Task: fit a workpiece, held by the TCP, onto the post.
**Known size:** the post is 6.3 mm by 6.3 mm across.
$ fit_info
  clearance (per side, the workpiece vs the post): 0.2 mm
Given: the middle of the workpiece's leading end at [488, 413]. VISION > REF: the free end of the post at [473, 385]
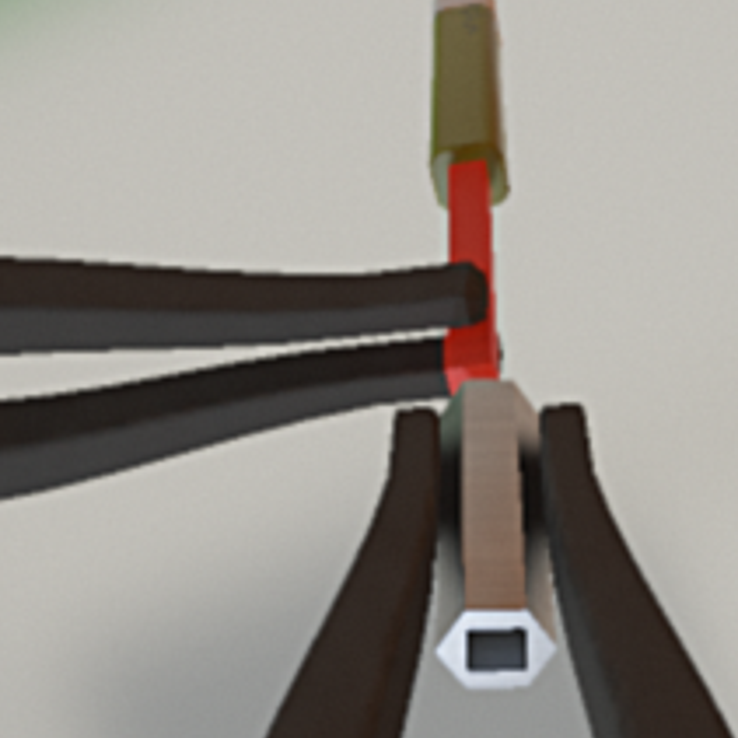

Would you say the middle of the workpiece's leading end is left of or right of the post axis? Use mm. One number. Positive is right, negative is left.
+2
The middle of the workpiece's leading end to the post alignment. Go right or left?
Left
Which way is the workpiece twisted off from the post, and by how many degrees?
Clockwise, 9°
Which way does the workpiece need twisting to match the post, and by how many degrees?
Counterclockwise, 9°
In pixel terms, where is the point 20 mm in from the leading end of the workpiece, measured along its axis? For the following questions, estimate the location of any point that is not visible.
[492, 514]
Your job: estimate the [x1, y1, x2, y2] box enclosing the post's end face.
[445, 362, 501, 407]
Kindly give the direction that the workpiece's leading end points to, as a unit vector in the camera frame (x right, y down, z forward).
[-0.03, -0.56, 0.83]
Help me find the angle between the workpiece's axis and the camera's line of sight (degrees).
37
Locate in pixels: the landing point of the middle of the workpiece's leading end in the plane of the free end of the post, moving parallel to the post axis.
[487, 380]
